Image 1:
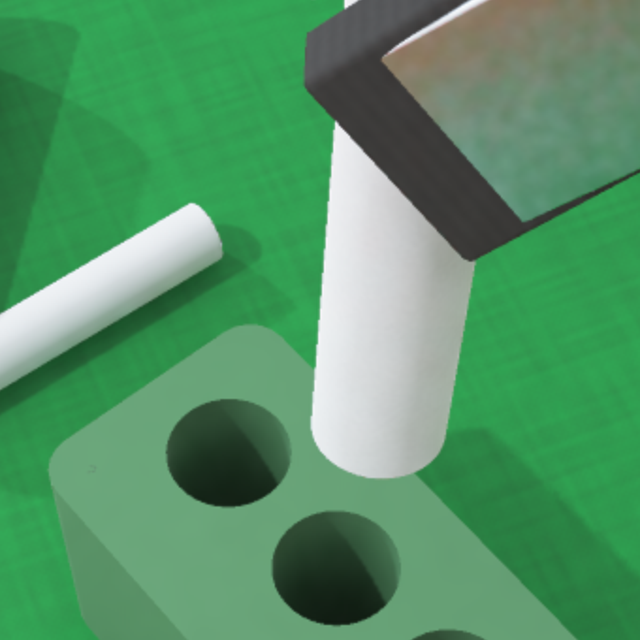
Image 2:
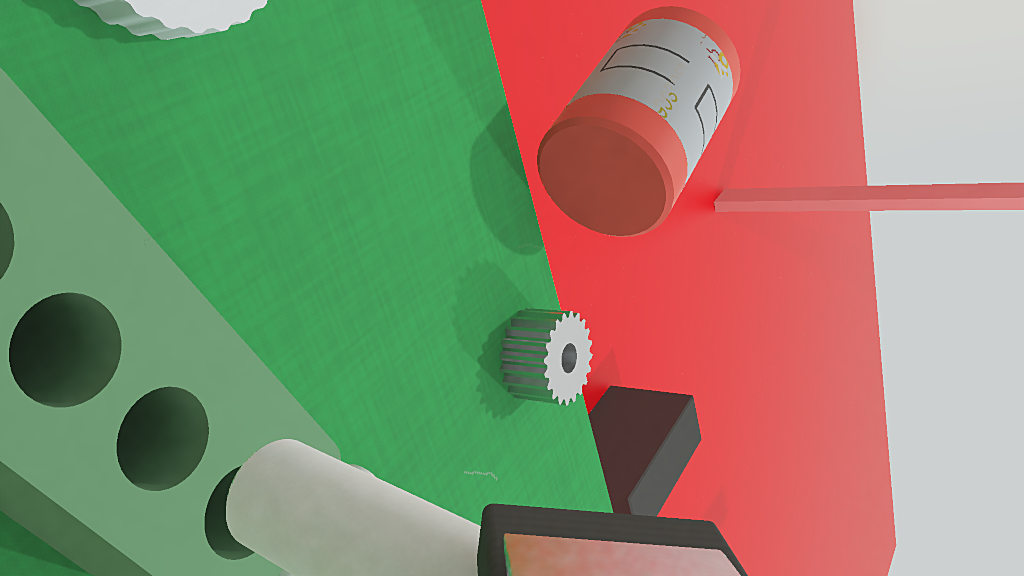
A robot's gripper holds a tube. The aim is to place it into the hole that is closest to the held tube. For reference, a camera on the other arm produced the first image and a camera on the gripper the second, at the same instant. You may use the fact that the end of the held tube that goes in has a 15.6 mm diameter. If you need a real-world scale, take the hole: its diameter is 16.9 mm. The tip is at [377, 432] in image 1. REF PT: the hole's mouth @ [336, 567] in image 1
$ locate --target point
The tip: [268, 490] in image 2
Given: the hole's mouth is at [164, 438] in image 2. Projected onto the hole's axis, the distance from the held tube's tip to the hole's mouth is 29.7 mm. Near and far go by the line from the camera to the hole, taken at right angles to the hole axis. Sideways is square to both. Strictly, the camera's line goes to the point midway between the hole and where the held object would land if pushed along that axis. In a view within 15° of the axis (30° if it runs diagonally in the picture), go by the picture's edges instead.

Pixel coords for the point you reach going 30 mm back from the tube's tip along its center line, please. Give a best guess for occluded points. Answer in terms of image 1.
[402, 236]
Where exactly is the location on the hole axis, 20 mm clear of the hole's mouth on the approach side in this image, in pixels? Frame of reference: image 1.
[340, 490]
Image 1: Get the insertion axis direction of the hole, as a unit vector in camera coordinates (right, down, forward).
[0.01, 0.40, 0.92]
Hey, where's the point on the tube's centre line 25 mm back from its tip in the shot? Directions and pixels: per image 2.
[398, 559]
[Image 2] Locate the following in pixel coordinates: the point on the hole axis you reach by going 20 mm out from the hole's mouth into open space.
[245, 457]
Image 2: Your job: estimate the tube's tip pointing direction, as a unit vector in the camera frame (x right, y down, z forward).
[-0.80, -0.21, 0.57]
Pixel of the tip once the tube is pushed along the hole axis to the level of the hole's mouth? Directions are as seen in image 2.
[143, 458]
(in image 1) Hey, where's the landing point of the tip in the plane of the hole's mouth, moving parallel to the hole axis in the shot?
[367, 553]
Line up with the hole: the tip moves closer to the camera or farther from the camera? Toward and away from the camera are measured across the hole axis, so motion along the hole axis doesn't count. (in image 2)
Farther
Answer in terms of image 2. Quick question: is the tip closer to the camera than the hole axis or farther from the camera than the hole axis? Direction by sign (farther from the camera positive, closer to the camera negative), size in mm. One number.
-2.6
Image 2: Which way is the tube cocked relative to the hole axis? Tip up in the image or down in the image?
Up
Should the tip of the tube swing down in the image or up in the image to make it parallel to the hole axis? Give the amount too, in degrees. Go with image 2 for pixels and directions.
Down, 9°
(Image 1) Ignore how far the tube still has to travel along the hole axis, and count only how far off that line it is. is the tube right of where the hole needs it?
yes
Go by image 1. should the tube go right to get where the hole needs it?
no
